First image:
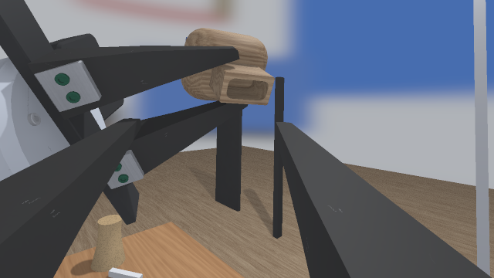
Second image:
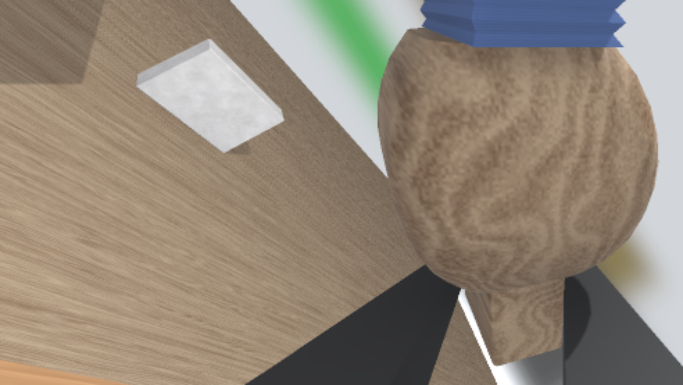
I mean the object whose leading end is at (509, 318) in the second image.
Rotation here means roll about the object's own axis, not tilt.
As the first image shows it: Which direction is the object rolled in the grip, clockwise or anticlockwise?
Clockwise

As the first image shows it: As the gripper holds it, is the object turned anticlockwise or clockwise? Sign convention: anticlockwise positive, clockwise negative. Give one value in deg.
-25

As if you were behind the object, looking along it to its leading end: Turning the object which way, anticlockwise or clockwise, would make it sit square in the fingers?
Clockwise
